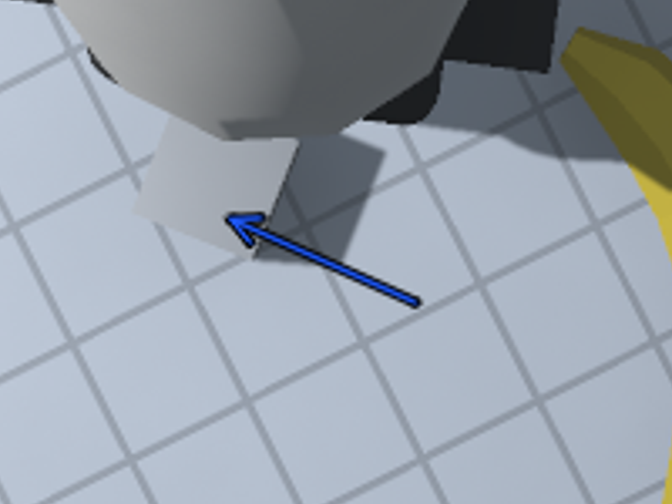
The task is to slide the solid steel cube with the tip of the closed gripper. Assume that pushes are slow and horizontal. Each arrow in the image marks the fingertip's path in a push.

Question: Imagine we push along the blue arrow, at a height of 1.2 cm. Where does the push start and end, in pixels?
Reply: From (415, 302) to (231, 219)

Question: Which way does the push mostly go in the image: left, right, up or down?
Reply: left

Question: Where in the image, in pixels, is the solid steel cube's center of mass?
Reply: (218, 179)

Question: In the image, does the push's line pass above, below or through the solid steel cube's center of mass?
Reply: Below it

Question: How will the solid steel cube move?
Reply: It slides, and turns clockwise by about 25° (seen from above).
